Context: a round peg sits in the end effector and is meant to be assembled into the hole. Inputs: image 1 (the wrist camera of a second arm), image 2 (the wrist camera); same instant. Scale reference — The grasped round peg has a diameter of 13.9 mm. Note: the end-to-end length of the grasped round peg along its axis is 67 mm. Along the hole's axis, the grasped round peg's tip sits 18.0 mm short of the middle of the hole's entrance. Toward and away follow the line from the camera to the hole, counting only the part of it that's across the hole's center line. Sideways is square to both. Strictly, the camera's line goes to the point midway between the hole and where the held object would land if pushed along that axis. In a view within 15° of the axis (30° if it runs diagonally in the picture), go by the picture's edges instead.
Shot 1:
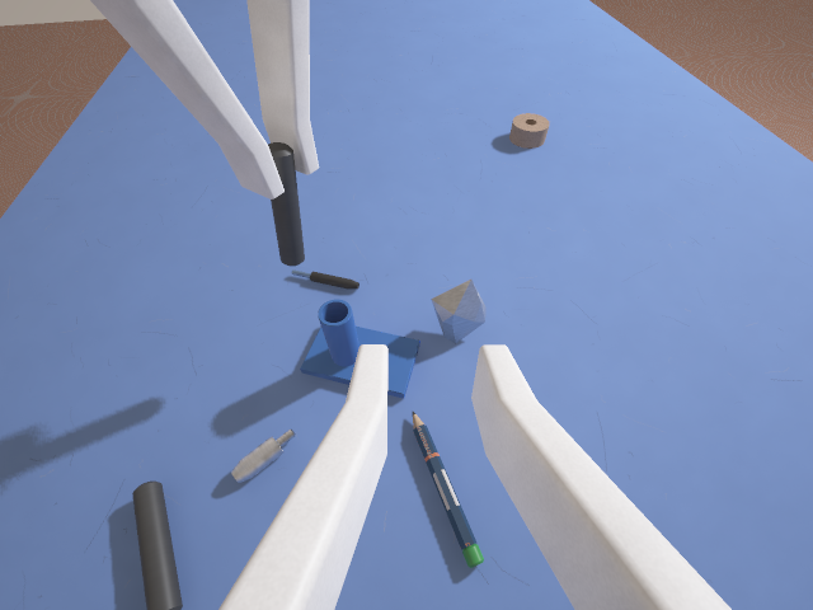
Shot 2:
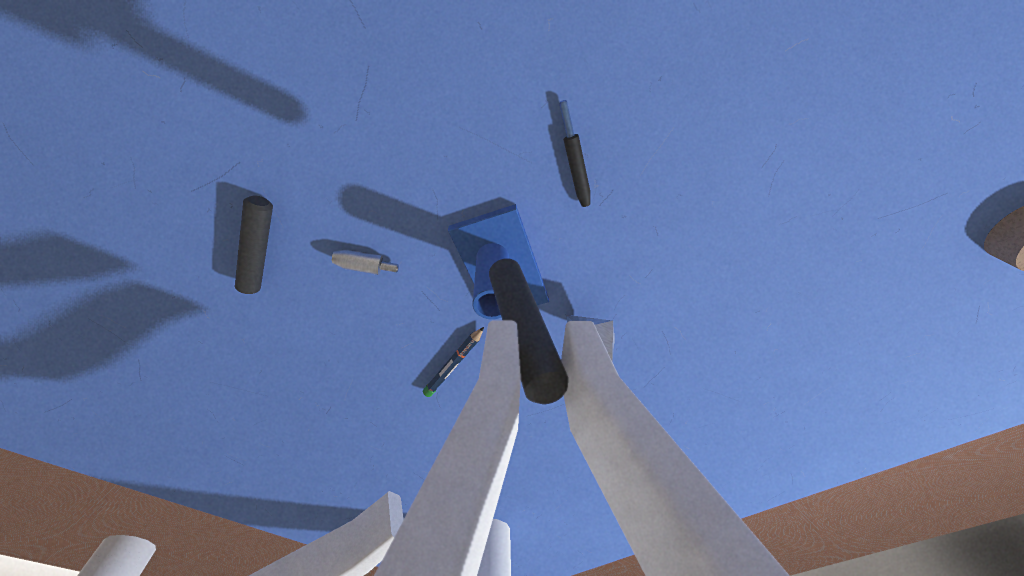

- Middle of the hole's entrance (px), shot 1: [334, 312]
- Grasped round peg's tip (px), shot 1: [293, 261]
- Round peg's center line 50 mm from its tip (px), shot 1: [282, 180]
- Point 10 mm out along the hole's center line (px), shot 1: [332, 301]
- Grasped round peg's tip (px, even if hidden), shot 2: [503, 269]
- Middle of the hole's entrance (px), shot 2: [491, 305]
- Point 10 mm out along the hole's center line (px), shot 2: [491, 317]
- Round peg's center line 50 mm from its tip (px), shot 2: [534, 353]
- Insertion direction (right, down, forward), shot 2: [-0.03, -0.59, 0.81]
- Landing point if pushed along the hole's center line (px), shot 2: [503, 248]
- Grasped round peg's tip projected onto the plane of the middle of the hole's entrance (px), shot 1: [300, 281]
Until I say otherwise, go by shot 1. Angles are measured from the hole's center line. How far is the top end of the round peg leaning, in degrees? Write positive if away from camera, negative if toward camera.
+6°
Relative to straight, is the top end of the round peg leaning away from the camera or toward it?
It leans 6 degrees away from the camera.
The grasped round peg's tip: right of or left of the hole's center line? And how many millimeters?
Left, 14.2 mm
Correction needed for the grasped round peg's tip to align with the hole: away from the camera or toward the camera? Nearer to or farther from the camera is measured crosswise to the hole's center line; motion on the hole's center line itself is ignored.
Toward
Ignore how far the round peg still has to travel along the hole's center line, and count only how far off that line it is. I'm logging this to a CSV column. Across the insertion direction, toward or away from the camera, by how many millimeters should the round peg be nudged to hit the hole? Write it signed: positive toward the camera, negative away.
31.3
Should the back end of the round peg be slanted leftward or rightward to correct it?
It should be slanted leftward.
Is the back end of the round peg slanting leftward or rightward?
It slants rightward.
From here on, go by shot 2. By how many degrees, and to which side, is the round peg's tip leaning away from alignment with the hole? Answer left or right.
11 degrees, left
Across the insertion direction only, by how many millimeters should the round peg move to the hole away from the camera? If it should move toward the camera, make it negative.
+33.9 mm
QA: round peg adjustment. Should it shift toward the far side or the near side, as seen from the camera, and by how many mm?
Far side, 33.9 mm
